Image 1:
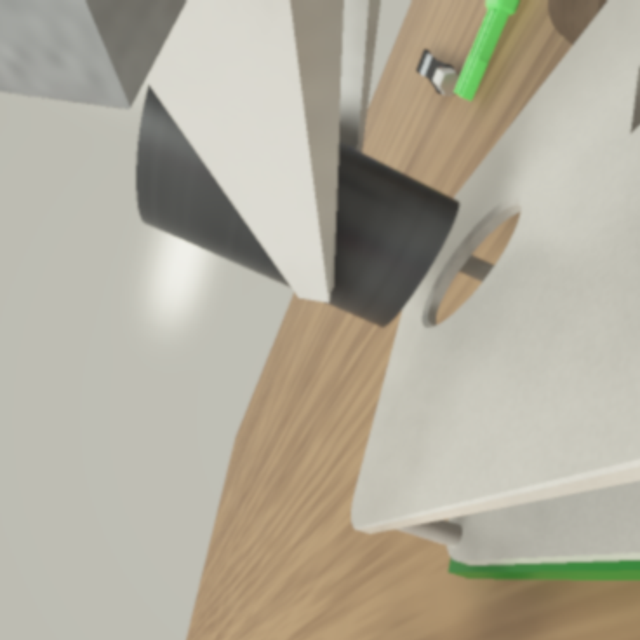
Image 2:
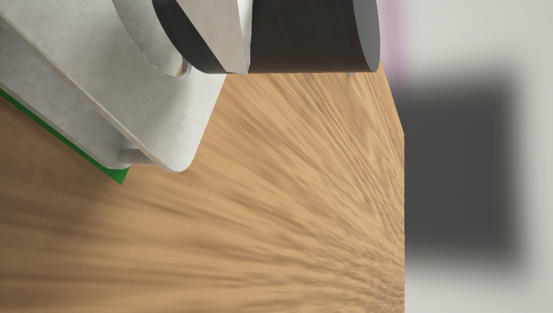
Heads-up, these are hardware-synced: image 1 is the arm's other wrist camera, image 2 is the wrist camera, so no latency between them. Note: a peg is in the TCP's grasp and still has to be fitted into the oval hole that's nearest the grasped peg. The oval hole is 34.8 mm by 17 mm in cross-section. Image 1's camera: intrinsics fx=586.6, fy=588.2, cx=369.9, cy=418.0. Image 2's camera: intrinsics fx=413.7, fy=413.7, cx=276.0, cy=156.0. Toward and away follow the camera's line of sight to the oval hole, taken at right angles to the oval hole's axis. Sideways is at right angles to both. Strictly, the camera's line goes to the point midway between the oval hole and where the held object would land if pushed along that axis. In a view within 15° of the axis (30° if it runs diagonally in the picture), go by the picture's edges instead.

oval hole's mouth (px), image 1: (464, 268)
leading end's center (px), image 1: (415, 270)
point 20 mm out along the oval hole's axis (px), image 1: (364, 223)
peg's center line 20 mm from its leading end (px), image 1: (313, 223)
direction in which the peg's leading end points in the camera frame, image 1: [0.91, 0.36, 0.21]
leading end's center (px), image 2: (189, 27)
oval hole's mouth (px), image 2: (155, 26)
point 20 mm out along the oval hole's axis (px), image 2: (218, 18)
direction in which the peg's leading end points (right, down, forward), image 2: [-0.90, -0.08, 0.42]
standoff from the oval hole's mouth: 8.0 mm
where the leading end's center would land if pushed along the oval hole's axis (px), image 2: (165, 30)
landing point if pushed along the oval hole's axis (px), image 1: (453, 287)
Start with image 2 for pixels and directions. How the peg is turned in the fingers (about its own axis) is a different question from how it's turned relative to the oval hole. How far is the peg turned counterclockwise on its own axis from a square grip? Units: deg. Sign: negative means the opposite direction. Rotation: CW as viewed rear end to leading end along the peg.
0
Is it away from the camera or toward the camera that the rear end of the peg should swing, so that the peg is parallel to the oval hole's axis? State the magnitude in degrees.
1° away
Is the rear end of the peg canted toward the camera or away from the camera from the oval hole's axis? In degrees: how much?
1° toward
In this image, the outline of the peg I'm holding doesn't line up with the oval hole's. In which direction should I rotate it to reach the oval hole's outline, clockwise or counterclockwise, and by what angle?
Clockwise, 5°.
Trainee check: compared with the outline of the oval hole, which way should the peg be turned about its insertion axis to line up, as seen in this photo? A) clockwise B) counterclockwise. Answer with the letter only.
A
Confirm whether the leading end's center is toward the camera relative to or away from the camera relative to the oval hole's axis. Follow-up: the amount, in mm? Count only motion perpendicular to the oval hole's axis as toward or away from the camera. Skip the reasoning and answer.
3.9 mm away
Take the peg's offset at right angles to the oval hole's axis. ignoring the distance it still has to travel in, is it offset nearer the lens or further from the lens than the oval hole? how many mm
further from the lens, 3.9 mm
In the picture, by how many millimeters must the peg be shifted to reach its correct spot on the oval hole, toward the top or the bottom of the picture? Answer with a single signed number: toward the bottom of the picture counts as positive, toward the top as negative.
-1.3 mm
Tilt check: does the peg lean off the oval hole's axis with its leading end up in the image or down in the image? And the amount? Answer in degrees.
2° up
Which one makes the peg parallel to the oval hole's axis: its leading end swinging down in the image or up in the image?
down
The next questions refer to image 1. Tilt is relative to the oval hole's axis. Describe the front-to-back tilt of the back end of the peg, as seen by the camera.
Leaning away from the camera
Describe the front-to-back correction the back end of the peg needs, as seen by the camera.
Leaning toward the camera
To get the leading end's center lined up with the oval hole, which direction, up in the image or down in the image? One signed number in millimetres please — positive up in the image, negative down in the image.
+3.8
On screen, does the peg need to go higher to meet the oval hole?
Yes
